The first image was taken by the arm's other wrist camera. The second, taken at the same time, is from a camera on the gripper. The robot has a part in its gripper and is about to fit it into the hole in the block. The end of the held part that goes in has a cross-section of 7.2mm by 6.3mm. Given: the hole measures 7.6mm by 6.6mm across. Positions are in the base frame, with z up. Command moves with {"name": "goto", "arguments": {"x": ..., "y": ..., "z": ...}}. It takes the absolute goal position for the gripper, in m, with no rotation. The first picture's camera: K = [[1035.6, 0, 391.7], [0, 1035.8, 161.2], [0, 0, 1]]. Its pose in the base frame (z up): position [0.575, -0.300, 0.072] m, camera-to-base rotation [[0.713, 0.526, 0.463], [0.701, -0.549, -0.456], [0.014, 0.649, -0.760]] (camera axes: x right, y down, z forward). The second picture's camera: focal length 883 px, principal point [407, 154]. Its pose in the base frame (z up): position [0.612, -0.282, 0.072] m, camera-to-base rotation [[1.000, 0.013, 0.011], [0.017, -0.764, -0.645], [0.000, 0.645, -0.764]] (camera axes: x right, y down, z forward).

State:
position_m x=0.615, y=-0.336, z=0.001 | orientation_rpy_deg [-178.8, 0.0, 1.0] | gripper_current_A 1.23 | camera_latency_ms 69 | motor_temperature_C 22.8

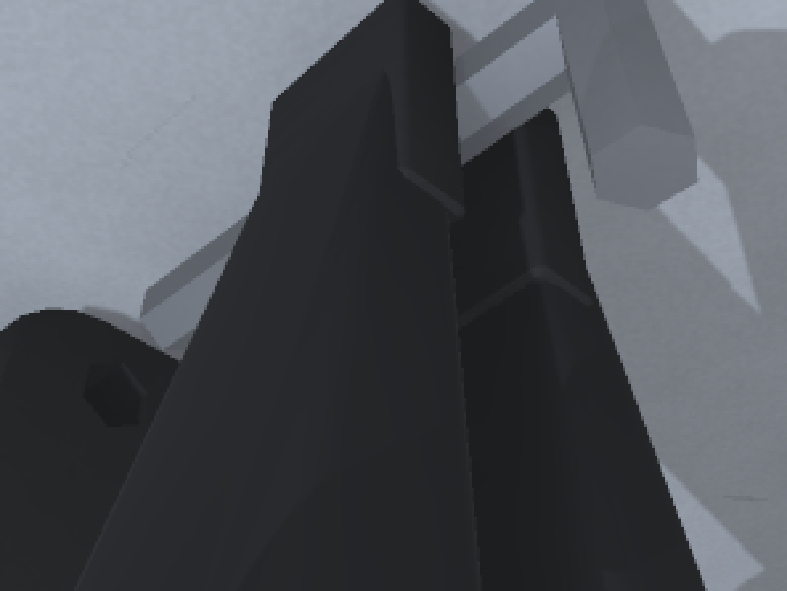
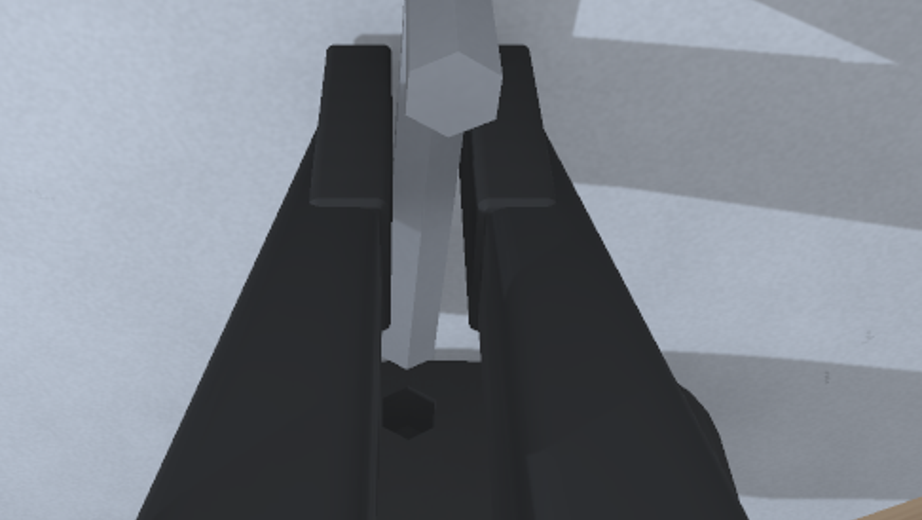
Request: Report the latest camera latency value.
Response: 69 ms

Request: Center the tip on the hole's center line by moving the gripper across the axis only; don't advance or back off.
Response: {"name": "goto", "arguments": {"x": 0.615, "y": -0.336, "z": 0.005}}
